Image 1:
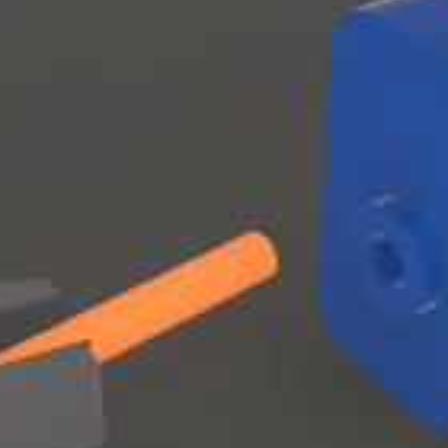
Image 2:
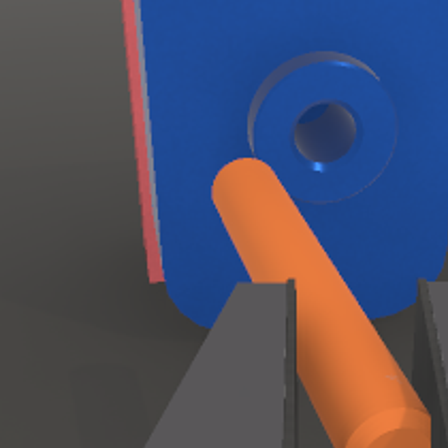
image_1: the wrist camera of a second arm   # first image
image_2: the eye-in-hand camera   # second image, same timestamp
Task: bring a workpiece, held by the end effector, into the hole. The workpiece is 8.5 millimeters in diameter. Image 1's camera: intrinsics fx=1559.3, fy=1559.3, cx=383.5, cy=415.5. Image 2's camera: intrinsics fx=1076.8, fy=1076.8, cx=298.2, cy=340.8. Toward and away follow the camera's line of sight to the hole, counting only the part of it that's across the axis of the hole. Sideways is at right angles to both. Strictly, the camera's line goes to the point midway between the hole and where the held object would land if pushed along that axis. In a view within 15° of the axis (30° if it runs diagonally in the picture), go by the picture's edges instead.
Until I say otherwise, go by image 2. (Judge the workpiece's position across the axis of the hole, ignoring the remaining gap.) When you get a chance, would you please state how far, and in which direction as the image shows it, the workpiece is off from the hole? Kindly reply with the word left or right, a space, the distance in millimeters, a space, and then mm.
left 13.0 mm
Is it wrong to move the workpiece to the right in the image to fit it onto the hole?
No
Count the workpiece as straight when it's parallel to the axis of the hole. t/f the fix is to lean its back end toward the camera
true
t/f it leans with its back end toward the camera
false
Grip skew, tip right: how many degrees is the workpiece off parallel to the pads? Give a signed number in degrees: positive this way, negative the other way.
-15
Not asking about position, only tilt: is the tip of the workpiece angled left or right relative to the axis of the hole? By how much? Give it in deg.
4 degrees left
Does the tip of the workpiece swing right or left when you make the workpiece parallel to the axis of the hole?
right
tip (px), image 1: [266, 251]
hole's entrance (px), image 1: [384, 263]
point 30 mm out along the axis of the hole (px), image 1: [244, 324]
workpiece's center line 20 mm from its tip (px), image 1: [175, 296]
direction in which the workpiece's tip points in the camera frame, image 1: [0.72, -0.44, 0.54]
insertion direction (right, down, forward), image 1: [0.77, -0.39, 0.50]
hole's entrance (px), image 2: [326, 135]
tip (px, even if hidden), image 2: [242, 186]
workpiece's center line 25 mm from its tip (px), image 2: [293, 275]
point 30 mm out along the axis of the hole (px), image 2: [378, 224]
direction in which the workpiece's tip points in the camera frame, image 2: [-0.26, -0.50, 0.82]
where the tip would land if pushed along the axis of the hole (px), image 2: [227, 143]
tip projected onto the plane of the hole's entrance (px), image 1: [335, 223]
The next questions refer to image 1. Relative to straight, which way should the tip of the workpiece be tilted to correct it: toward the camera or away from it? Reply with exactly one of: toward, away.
toward
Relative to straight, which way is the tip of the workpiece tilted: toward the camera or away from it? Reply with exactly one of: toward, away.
away
